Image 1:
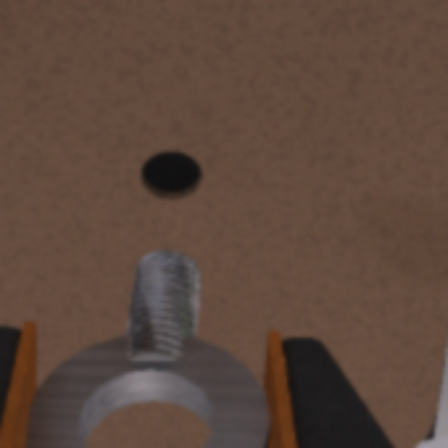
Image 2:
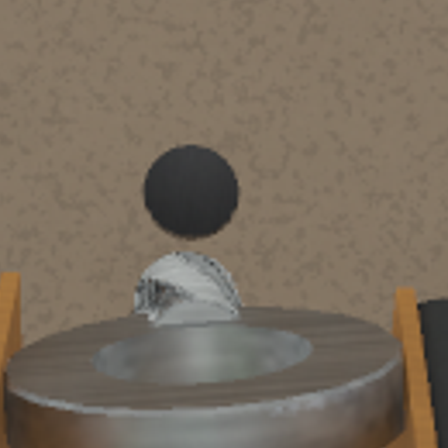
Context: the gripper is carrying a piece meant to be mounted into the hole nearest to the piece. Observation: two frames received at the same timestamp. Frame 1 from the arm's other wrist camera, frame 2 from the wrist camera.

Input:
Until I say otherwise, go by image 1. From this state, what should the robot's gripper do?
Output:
Swing the piece's tail end 3.9° right, pivoting on its tip. Shift the piece 0.0039 m away from the camera. Then guide it straight in.
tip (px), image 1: (168, 273)
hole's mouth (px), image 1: (171, 175)
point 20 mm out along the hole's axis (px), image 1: (168, 275)
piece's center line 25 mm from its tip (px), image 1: (147, 435)
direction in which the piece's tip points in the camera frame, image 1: [0.08, -0.75, 0.66]
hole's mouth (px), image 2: (191, 193)
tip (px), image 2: (185, 301)
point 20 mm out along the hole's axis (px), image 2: (186, 239)
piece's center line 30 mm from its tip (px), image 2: (209, 412)
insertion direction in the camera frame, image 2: [-0.02, -0.28, 0.96]
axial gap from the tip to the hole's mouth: 0.0239 m
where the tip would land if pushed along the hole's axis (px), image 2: (190, 238)
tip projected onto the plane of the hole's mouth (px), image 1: (171, 152)
